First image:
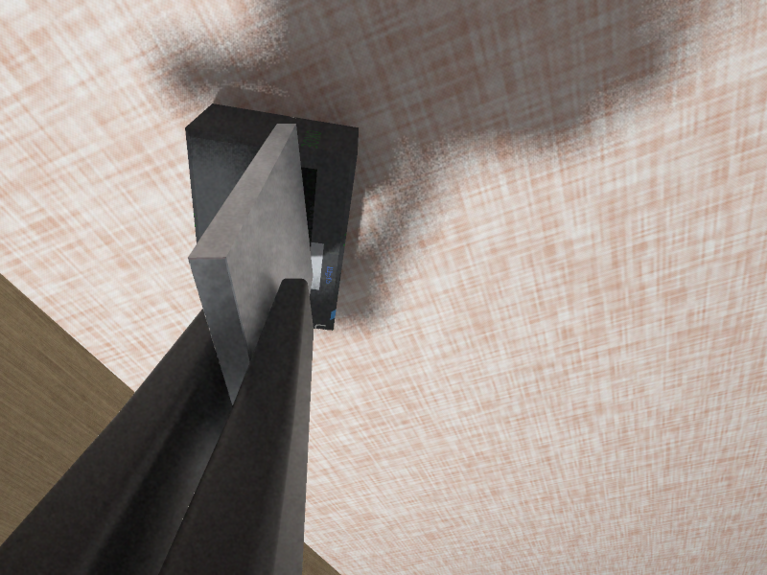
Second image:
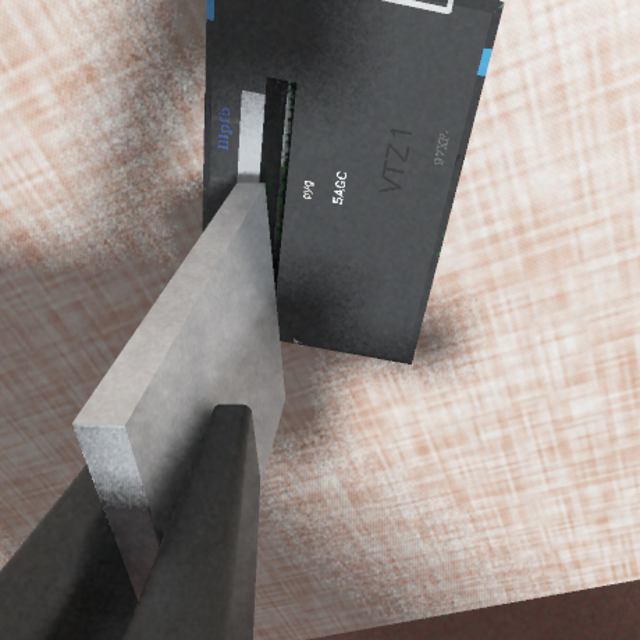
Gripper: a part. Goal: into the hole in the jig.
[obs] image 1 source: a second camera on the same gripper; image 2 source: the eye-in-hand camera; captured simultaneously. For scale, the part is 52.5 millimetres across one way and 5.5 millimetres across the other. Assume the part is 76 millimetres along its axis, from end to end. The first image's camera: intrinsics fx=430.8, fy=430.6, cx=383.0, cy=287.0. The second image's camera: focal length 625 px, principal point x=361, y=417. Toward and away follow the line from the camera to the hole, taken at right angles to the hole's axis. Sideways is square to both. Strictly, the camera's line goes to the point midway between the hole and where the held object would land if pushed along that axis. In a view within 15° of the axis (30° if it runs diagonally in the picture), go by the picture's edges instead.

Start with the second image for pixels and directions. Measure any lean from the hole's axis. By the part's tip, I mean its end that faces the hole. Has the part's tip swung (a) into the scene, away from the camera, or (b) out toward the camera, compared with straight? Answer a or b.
b

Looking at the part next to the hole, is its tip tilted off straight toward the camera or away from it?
Its tip is tilted off toward the camera.

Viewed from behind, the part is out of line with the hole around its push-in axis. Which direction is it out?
Counterclockwise

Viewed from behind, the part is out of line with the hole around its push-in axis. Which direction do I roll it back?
Clockwise

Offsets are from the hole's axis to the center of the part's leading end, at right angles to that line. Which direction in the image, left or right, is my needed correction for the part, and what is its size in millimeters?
Left, 7.1 mm

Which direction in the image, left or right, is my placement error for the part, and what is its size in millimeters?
Right, 7.1 mm

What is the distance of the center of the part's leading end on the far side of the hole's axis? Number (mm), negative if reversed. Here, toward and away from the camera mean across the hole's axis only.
15.2

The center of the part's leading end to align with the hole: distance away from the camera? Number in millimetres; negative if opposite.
-15.2
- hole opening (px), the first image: x=303, y=237
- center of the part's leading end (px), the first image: x=297, y=207
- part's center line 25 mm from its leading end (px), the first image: x=285, y=245
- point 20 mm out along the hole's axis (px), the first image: x=296, y=267
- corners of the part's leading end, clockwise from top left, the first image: x=277, y=123, x=296, y=123, x=313, y=275, x=297, y=275
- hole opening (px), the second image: x=270, y=213
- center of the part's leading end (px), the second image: x=264, y=302
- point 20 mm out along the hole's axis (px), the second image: x=252, y=246
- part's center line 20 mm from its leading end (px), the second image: x=245, y=350
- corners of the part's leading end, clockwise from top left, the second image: x=237, y=182, x=265, y=182, x=285, y=397, x=263, y=397
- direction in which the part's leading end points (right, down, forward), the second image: [0.07, -0.62, 0.78]
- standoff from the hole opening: 10.0 mm
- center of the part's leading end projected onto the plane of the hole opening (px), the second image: x=272, y=284
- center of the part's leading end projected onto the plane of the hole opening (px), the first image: x=300, y=194
